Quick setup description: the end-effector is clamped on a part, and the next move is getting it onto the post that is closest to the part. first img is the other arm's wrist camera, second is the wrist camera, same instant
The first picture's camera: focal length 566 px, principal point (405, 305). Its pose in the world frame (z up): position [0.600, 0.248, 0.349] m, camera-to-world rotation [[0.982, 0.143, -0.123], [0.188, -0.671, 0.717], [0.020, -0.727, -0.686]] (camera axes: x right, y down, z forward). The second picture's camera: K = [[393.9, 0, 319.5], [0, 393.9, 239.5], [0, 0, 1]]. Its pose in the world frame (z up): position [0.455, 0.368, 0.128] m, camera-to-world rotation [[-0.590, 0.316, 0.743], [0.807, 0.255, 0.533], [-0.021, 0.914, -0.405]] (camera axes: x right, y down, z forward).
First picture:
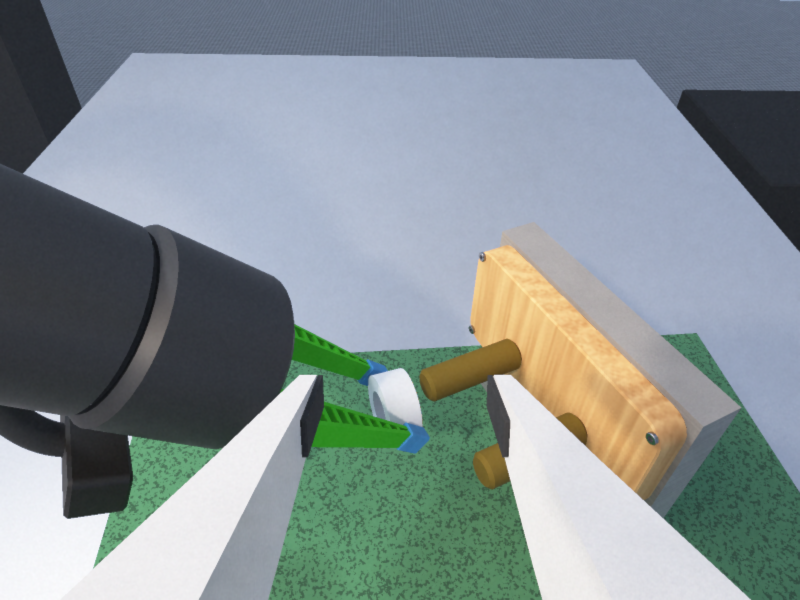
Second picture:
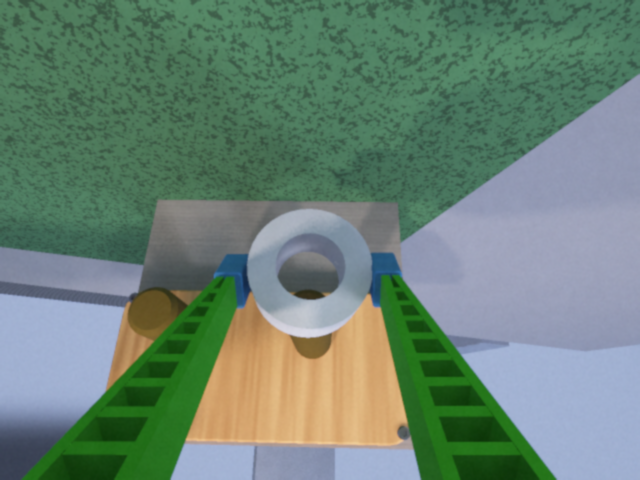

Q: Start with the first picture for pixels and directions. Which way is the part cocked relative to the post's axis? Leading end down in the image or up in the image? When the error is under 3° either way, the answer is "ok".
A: Down

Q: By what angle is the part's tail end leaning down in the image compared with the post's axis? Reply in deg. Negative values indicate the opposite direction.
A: -5

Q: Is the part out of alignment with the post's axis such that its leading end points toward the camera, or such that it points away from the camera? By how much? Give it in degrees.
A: Toward, 1°

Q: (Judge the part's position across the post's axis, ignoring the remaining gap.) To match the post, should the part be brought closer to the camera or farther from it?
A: Closer

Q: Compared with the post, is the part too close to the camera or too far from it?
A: Too far
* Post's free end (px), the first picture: (425, 386)
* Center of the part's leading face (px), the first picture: (409, 402)
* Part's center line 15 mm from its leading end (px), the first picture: (384, 409)
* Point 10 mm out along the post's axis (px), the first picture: (409, 392)
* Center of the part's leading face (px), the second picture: (308, 280)
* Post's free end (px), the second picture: (307, 312)
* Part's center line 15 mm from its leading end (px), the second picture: (310, 268)
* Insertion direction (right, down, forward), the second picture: [0.01, 0.41, 0.91]
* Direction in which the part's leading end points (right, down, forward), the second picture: [-0.07, 0.37, 0.93]
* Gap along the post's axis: 10.0 mm
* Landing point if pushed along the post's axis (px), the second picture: (309, 288)
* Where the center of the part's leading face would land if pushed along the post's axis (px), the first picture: (424, 396)

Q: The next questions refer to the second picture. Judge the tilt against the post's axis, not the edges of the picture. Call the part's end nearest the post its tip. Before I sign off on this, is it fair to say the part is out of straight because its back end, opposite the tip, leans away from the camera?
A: No

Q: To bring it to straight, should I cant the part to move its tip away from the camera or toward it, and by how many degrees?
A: Tip toward the camera, 3°
